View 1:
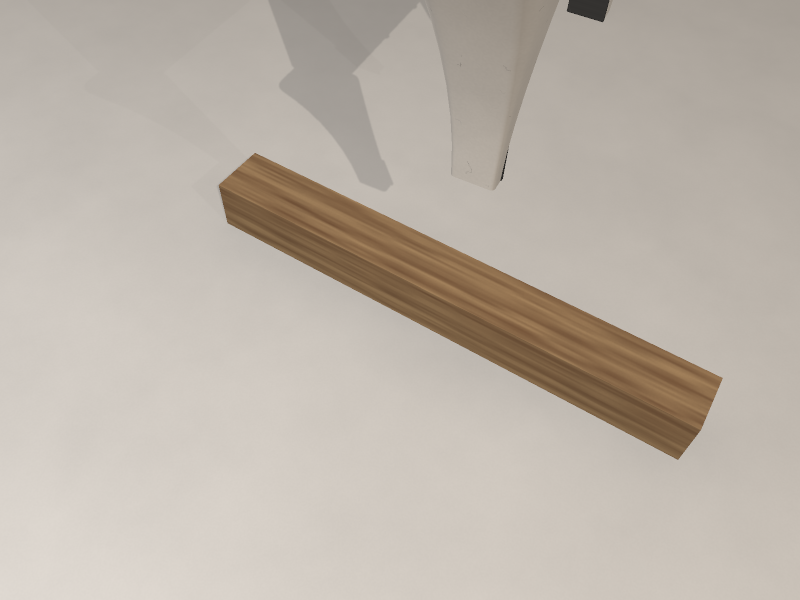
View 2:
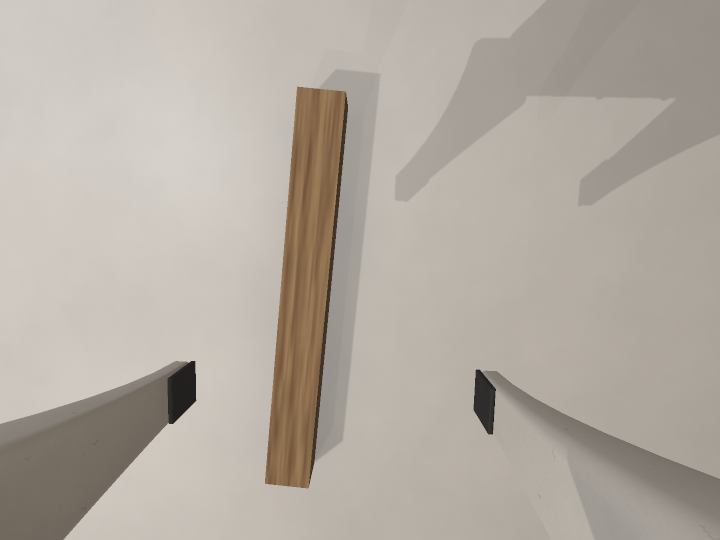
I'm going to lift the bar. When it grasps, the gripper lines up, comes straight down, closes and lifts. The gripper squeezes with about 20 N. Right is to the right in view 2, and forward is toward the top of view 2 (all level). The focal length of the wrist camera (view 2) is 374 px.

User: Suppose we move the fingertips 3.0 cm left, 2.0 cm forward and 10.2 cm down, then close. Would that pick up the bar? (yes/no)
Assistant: yes

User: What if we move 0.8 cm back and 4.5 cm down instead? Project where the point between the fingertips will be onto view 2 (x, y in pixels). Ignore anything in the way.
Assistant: (342, 363)

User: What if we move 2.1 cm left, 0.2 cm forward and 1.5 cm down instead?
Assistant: (286, 364)
